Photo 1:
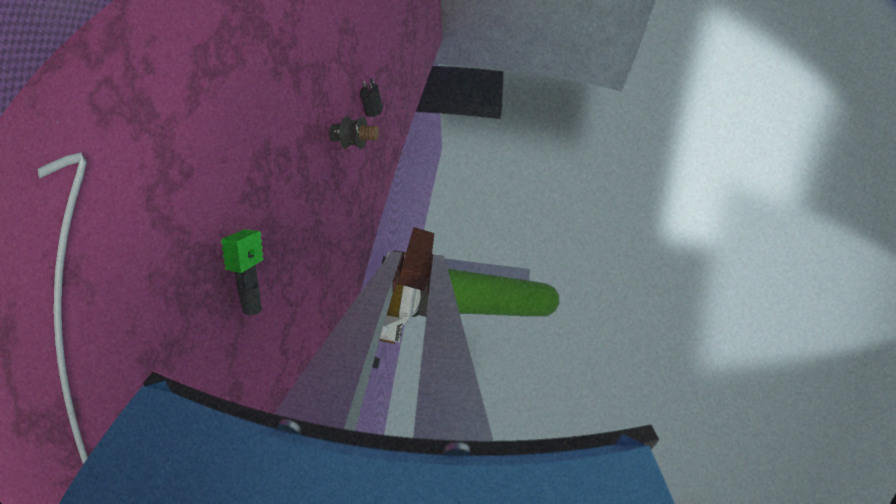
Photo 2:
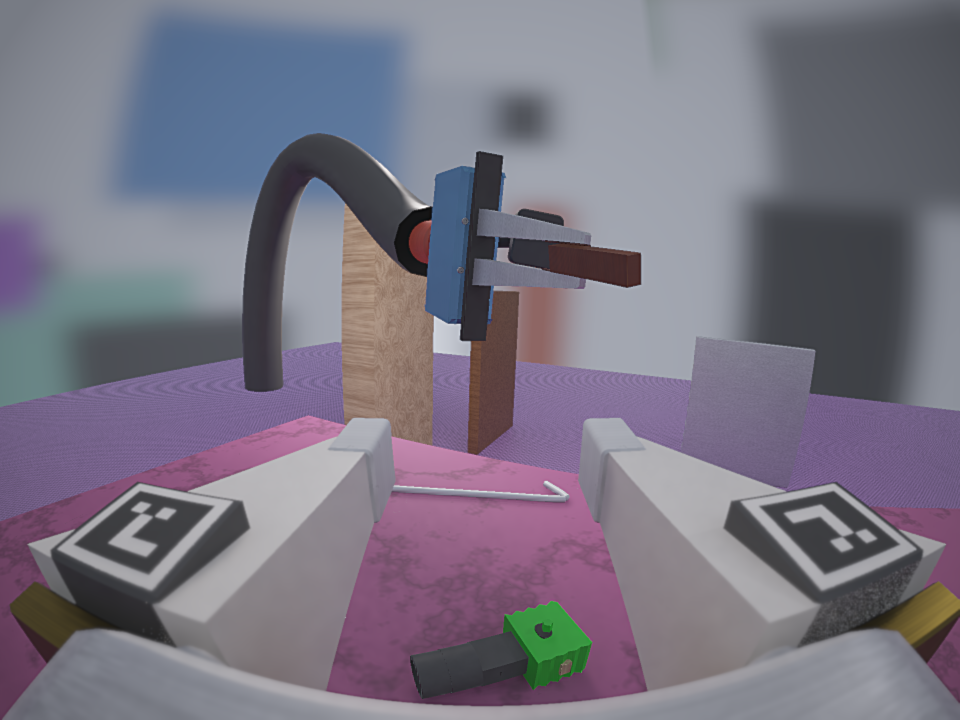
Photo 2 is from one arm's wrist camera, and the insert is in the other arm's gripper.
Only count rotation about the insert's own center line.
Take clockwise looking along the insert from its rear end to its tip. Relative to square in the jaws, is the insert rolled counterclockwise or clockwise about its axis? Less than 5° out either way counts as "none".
clockwise
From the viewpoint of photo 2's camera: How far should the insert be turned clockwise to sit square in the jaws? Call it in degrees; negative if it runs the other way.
13
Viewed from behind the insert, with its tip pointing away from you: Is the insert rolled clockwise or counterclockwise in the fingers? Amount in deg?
13° clockwise
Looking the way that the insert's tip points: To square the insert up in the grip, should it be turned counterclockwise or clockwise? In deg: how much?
13° counterclockwise
